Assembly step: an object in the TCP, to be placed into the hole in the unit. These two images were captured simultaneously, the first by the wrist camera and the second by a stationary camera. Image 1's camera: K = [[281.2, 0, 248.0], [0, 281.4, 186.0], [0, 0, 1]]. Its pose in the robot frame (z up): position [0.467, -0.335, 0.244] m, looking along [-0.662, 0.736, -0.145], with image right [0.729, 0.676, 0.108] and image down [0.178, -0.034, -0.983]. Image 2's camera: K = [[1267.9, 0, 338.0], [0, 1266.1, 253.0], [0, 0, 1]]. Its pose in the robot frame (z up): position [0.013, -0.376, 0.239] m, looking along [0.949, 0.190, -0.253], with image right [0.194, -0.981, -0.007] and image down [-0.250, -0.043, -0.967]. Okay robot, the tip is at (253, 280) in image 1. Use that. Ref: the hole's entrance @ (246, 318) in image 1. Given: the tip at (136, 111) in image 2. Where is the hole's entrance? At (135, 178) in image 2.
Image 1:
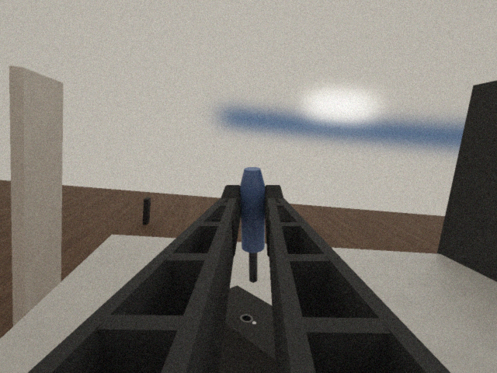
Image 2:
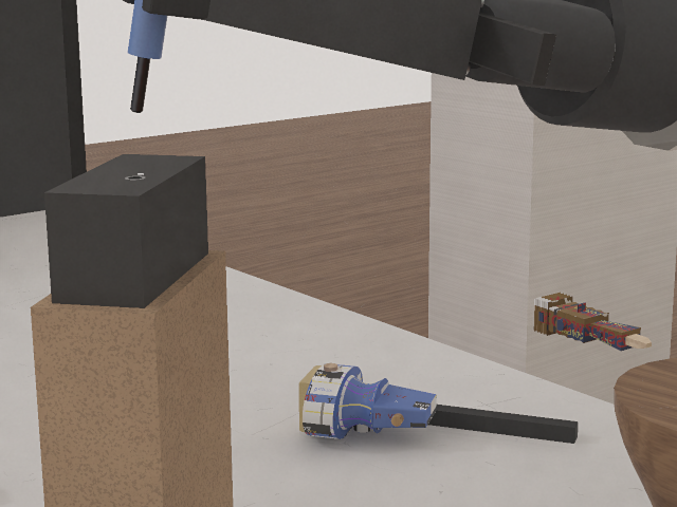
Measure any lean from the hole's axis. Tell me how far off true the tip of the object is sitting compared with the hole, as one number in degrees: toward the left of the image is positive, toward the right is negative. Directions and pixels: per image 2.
11°
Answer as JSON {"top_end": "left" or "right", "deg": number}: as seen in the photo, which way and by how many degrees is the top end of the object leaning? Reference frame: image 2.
{"top_end": "right", "deg": 11}
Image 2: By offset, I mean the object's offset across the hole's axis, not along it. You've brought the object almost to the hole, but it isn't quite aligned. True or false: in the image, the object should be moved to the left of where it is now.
True
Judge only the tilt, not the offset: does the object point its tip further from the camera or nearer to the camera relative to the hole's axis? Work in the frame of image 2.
Further
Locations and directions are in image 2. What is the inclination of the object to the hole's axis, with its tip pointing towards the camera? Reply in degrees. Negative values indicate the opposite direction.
-3
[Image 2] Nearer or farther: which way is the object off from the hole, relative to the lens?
Farther
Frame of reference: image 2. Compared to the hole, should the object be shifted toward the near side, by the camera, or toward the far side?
Toward the near side, 1.7 mm.
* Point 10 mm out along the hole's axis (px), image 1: (248, 299)
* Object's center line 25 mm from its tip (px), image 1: (252, 232)
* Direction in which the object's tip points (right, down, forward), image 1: [0.01, 0.96, 0.29]
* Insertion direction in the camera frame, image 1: [-0.11, 0.98, 0.15]
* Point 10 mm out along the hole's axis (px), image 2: (133, 146)
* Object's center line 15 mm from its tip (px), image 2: (143, 64)
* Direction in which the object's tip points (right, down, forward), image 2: [-0.18, 0.95, 0.27]
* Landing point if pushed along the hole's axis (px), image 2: (139, 176)
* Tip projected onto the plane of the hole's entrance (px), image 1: (248, 320)
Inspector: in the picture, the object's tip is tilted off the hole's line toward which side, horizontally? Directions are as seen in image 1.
Right
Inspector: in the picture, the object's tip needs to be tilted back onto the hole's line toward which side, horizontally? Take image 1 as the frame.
Left
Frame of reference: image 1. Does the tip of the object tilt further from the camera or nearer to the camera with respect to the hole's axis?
Further
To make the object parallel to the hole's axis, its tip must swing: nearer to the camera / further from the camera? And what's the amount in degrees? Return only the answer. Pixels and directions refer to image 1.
9° nearer
